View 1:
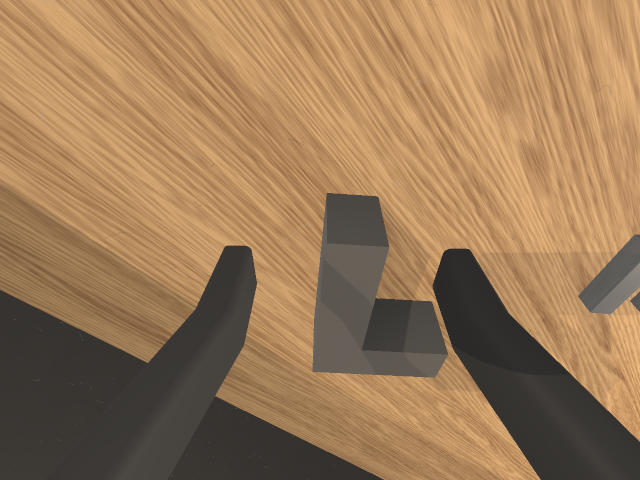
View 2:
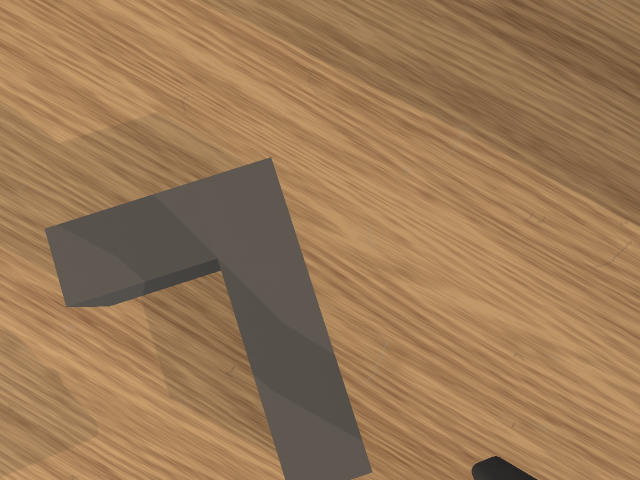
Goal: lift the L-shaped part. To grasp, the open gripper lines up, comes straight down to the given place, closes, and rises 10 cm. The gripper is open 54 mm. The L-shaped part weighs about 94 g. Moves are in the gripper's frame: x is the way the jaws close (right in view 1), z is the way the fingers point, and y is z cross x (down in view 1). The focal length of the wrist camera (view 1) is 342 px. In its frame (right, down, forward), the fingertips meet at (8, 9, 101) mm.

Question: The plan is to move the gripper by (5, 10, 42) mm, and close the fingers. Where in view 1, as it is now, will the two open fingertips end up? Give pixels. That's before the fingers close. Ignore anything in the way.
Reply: (285, 214) and (417, 215)

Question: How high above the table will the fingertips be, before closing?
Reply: 15 mm

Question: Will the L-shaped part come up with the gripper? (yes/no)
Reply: yes

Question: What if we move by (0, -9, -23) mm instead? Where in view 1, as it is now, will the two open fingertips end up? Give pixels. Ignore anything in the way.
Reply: (234, 309) and (472, 312)

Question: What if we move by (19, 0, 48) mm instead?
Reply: (319, 184) and (454, 186)
